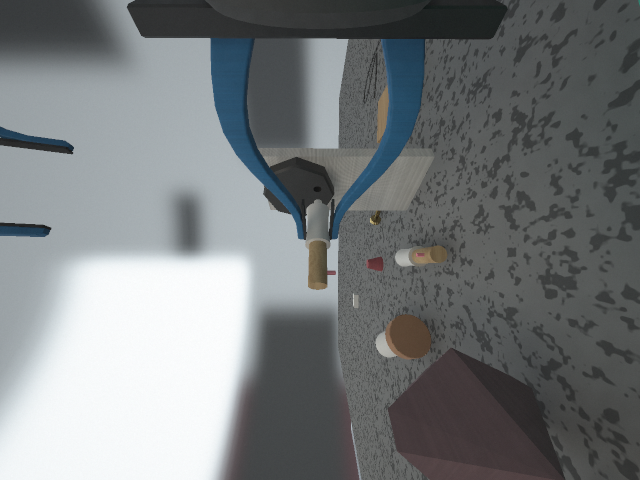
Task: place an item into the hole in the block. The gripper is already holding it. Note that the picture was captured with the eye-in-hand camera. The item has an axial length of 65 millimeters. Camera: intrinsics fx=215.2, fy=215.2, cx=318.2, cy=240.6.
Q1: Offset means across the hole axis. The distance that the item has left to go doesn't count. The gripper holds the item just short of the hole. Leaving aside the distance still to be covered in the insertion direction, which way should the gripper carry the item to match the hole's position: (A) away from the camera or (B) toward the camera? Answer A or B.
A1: A

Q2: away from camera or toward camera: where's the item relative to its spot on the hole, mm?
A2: toward camera, 6.0 mm
